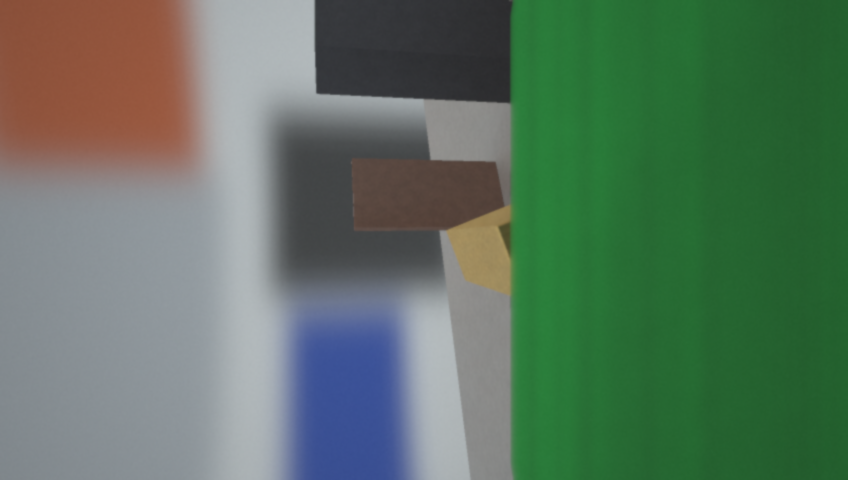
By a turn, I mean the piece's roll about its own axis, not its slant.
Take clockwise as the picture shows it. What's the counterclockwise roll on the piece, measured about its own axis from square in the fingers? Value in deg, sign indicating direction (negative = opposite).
22
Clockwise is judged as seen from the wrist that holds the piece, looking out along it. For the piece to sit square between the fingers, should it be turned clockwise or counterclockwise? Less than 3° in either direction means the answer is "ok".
clockwise
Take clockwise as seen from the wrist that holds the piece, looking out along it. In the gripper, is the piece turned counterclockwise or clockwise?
counterclockwise
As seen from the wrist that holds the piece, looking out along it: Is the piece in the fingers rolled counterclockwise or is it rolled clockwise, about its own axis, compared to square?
counterclockwise
